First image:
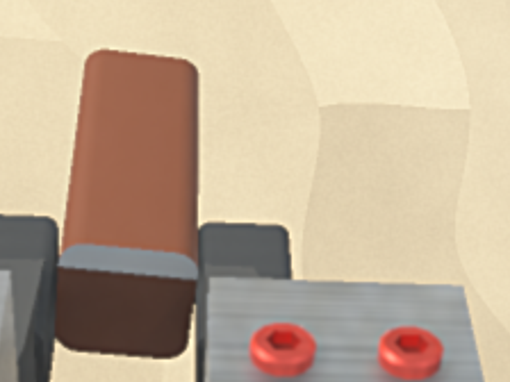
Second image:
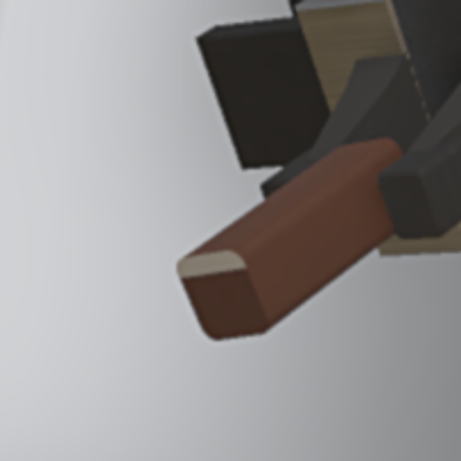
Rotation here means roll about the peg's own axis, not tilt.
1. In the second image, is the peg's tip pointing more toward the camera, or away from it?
toward

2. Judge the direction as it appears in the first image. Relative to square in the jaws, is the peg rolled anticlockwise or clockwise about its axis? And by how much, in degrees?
5° clockwise

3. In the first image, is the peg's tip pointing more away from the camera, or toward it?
away
